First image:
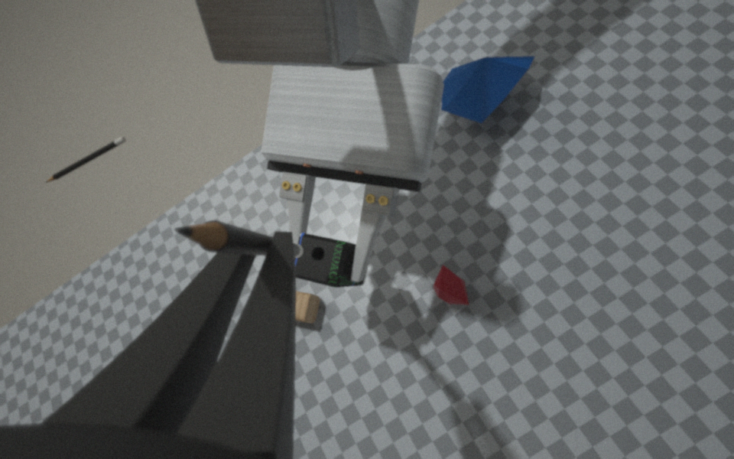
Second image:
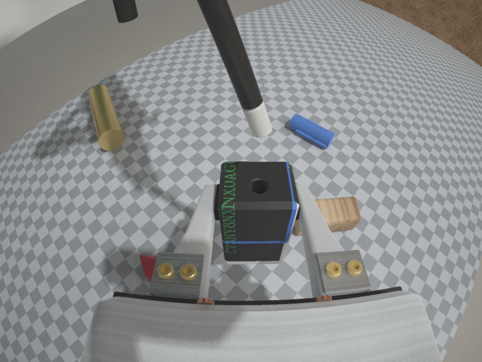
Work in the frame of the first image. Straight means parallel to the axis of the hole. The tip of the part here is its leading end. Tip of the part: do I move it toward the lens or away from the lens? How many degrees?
Toward the lens, 19°
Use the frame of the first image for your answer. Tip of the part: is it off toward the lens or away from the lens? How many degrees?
Away from the lens, 19°
